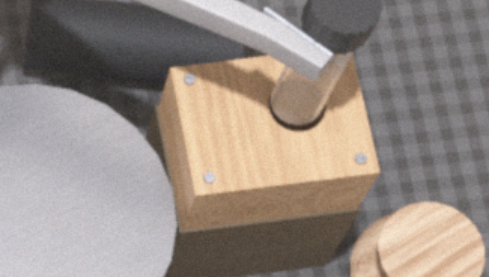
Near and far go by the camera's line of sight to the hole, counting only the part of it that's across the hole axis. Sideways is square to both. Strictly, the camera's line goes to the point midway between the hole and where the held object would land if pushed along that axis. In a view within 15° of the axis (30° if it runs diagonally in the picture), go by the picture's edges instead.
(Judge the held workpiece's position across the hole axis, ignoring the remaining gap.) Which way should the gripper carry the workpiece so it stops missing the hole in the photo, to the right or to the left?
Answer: It should carry it to the right.
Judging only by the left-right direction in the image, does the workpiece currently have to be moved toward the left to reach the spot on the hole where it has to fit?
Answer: No
